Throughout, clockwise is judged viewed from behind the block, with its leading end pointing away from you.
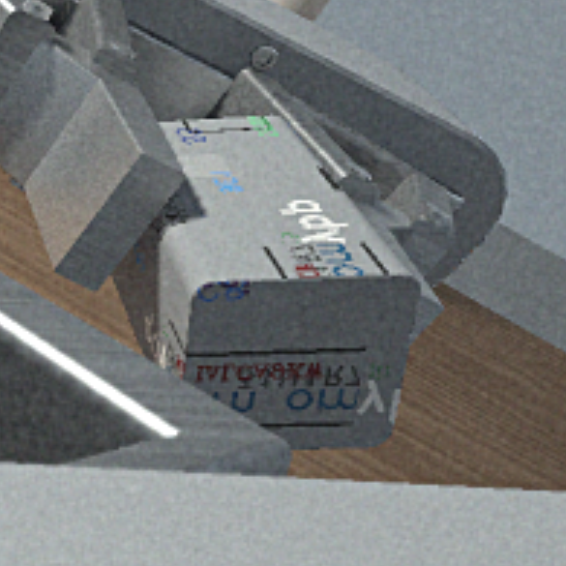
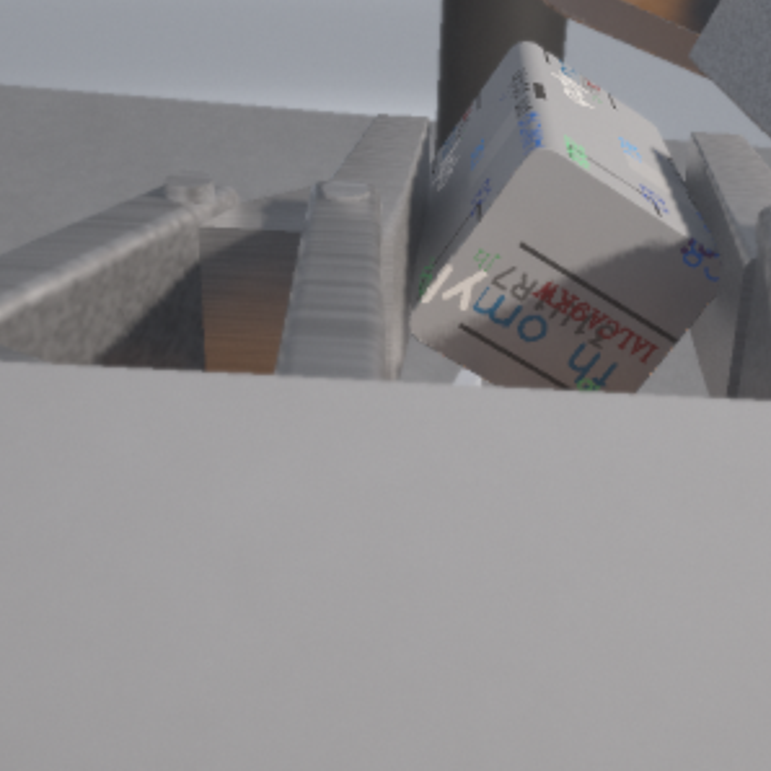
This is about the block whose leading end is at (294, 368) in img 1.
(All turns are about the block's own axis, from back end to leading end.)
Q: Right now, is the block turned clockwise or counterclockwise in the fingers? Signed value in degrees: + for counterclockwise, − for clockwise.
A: -32
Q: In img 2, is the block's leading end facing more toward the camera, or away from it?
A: Away
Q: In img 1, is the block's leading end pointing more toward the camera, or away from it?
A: Toward
